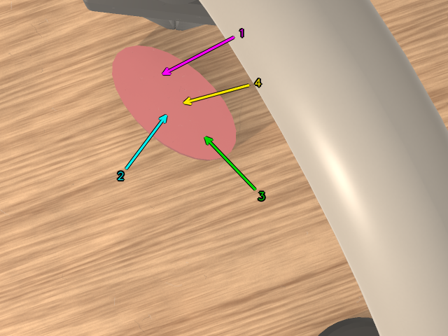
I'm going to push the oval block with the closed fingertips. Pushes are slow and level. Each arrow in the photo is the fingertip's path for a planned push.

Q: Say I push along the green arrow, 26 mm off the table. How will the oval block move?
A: It slides along with almost no turn.
